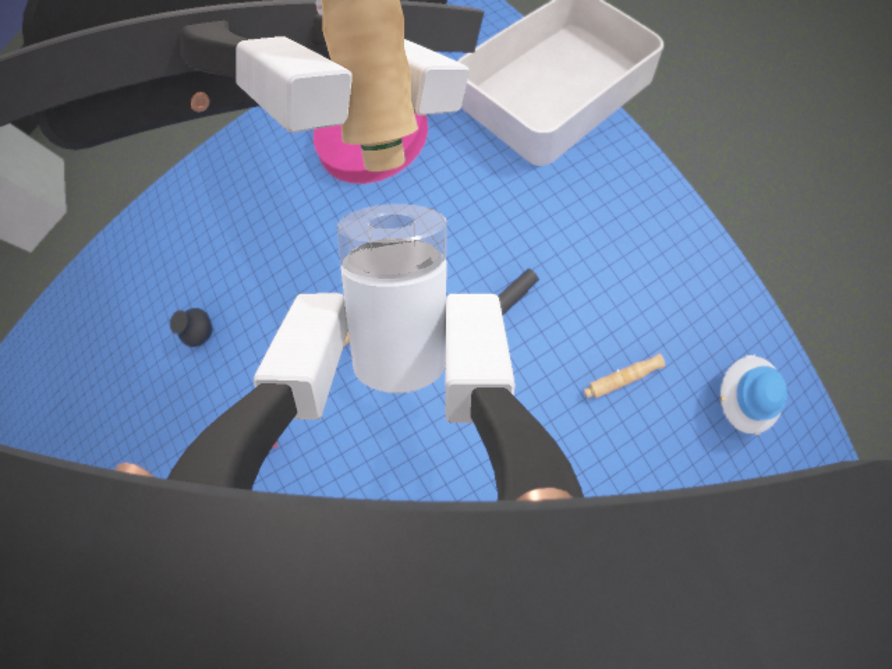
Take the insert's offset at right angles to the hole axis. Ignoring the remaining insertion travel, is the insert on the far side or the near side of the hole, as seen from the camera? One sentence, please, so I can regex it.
It is on the far side.
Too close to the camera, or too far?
Too far.
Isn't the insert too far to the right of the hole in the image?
No
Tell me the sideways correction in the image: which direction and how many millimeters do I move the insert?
Right, 1 mm
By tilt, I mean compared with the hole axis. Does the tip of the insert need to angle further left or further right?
Further left
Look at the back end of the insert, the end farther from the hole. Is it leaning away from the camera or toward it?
Toward it
